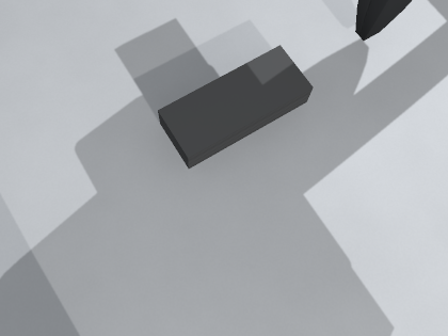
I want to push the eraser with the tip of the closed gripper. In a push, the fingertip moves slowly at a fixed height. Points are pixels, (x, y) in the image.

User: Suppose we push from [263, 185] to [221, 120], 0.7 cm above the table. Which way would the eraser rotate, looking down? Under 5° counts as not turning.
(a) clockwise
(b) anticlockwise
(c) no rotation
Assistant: a
